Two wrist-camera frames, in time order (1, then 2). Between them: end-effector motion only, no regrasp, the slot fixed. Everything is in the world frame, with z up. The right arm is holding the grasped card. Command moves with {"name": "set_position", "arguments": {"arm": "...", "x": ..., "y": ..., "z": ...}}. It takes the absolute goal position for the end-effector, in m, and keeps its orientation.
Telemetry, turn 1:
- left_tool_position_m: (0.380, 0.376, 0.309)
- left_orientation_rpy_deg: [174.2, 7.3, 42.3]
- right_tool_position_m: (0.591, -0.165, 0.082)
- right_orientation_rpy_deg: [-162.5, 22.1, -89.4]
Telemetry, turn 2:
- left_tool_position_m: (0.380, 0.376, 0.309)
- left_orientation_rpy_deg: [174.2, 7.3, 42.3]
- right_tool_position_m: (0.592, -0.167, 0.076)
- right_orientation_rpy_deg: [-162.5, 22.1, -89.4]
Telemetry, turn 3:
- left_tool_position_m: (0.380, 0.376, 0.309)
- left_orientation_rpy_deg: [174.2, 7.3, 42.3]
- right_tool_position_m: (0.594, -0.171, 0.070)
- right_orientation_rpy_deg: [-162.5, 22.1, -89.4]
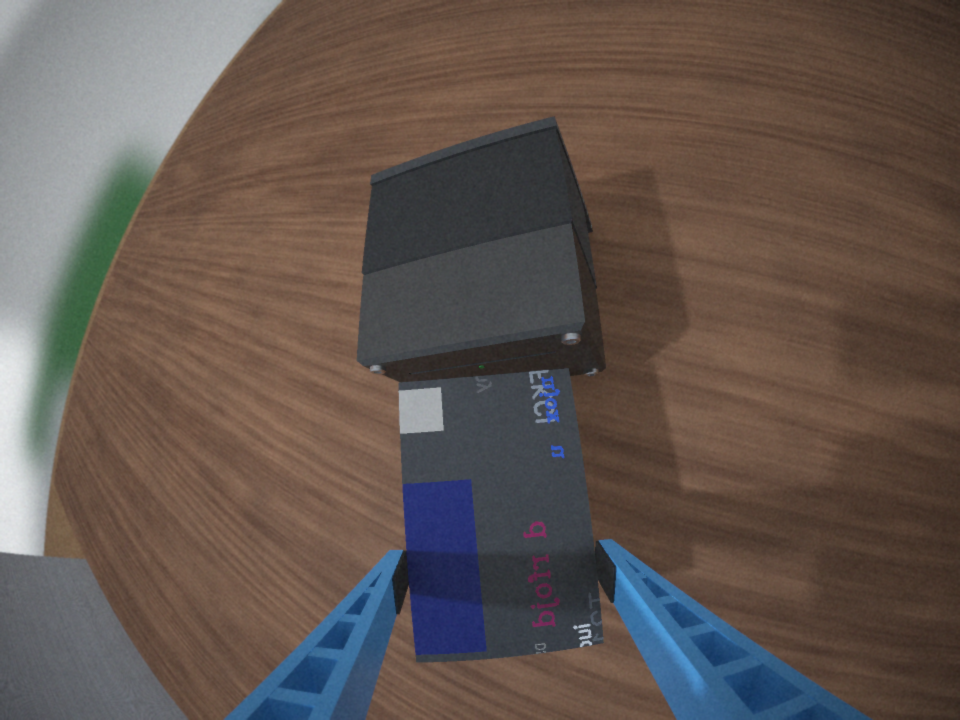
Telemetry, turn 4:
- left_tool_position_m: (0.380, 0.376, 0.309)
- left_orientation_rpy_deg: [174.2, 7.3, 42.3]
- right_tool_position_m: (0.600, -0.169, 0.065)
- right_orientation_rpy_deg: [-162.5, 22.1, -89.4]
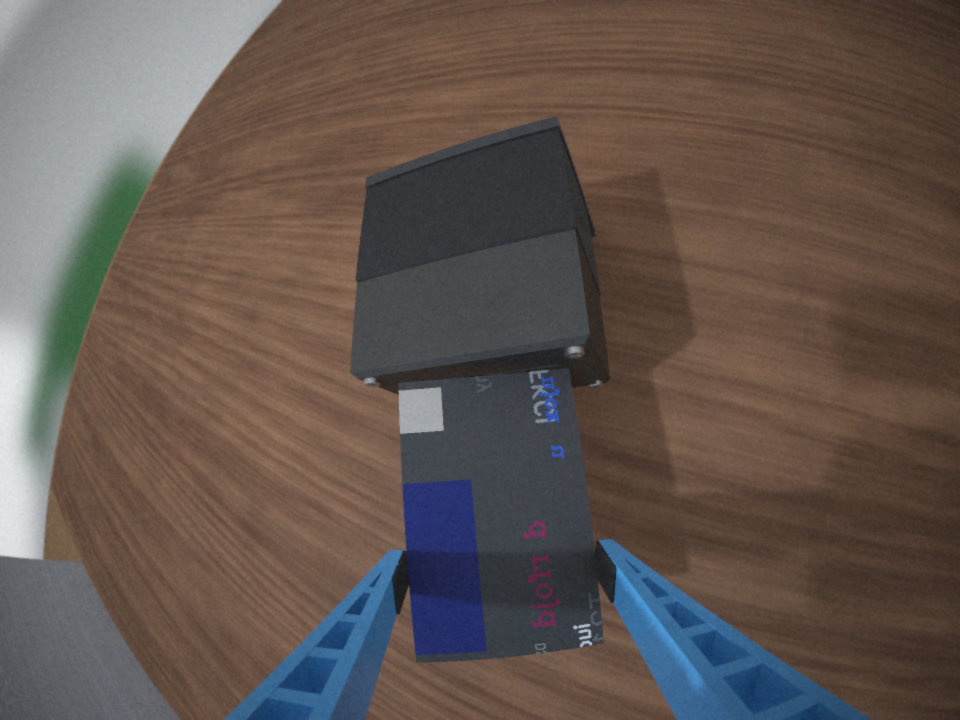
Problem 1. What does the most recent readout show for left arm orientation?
[174.2, 7.3, 42.3]
